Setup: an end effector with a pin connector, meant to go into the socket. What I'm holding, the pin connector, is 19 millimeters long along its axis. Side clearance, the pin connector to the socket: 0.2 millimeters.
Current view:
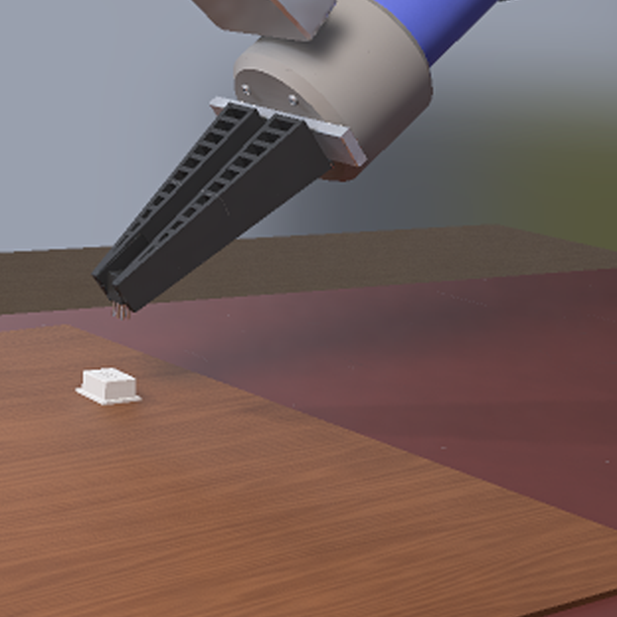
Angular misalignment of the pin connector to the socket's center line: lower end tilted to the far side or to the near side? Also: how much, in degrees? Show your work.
If it were straight, the pin connector would be seen about 77° from end-on
It's seen about 74° from end-on
Its top leans 77 - 74 = 3° to the near side, so its lower end points to the far side
Final answer: far side, 3°

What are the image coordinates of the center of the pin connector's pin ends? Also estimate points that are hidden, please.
[121, 317]

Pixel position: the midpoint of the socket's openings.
[109, 374]

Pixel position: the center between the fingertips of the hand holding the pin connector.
[112, 293]

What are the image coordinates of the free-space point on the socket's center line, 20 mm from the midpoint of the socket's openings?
[111, 329]

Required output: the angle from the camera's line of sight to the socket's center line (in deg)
75°

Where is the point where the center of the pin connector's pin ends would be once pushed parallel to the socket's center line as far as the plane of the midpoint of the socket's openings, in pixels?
[118, 374]
